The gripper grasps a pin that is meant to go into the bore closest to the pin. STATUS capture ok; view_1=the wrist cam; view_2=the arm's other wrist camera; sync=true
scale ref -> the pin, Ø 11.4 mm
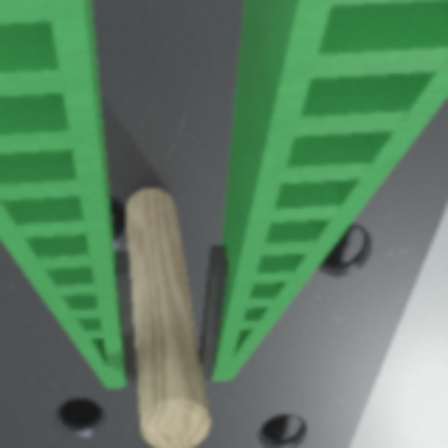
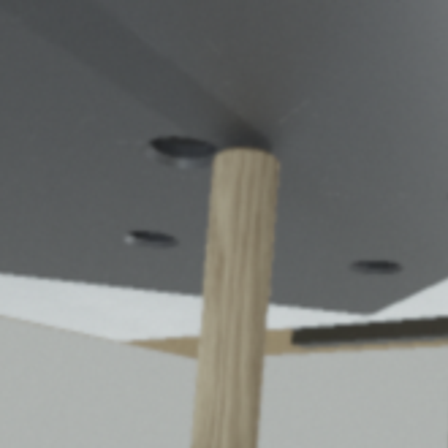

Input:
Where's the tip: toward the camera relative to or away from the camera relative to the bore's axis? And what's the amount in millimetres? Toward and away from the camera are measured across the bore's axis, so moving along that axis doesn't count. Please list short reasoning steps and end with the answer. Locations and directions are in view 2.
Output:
View 2: tip at (246, 157), bore at (182, 153)
View 1: tip at (150, 210), bore at (101, 223)
Let g be the gap along the axis, d the offset away from view 2's camera, and s the offset to the right in view 2
s ≈ 11.4 mm
In view 2 it looks -0.3 mm out along the axis: 0.93 g + 0.36 d - 0.01 s = -0.3
In view 1 it looks -2.9 mm out along the axis: 0.46 g + 0.89 d - 0.01 s = -2.9
Solving: g = 1.3 mm, d = -3.8 mm
=> Toward, 3.8 mm
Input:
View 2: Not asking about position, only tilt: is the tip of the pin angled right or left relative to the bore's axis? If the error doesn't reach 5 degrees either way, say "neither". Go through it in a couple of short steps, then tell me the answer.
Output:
Tip at (246, 157)
30 mm back along its center line: (233, 327)
If it were straight, that would be at (233, 327)
The difference has a component of 0.0 px right
At about 5.82 px/mm, that's 0.0 / 5.82 = 0.0 mm
Its back end leans asin(0.0 / 30) = 0° that way
=> neither
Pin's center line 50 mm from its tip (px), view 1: (165, 334)
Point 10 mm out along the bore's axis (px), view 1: (102, 245)
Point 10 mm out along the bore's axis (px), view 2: (178, 207)
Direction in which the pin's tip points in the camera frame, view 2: [0.08, -0.99, 0.07]
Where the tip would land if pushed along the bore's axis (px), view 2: (247, 150)
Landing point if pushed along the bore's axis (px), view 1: (150, 207)
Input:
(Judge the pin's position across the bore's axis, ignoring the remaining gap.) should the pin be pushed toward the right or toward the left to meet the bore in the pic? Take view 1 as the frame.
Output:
toward the left
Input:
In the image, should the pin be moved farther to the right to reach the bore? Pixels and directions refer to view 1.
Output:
No
